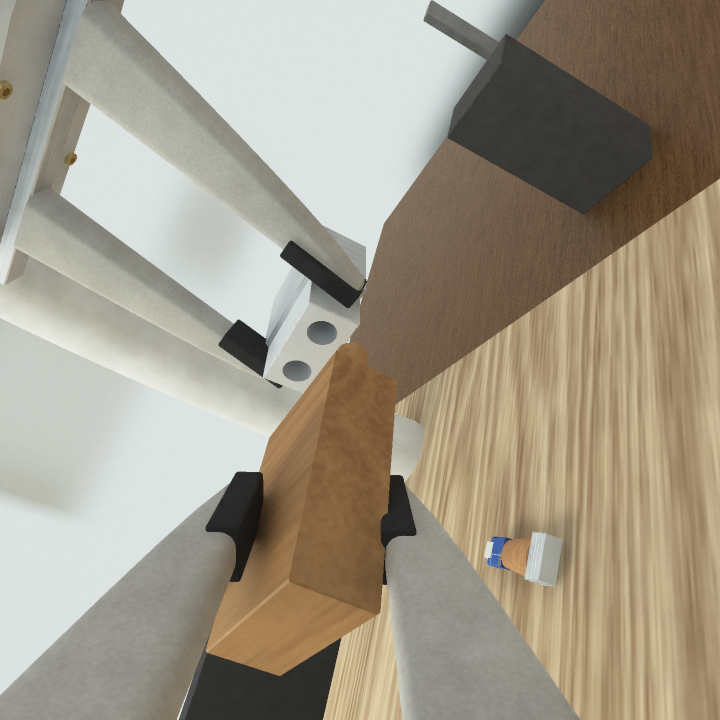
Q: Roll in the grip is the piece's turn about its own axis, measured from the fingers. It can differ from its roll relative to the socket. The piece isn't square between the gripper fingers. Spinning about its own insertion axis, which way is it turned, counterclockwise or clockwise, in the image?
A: clockwise
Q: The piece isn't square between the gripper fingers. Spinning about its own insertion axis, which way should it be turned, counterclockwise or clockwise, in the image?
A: counterclockwise
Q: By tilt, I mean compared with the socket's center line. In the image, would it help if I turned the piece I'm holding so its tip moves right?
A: No
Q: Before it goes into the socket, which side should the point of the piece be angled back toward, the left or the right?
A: It should be angled back toward the left.
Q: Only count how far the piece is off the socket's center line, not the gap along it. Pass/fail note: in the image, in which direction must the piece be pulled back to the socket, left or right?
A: Left
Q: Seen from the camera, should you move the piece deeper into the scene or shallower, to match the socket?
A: Deeper
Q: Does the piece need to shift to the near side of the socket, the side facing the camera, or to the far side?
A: far
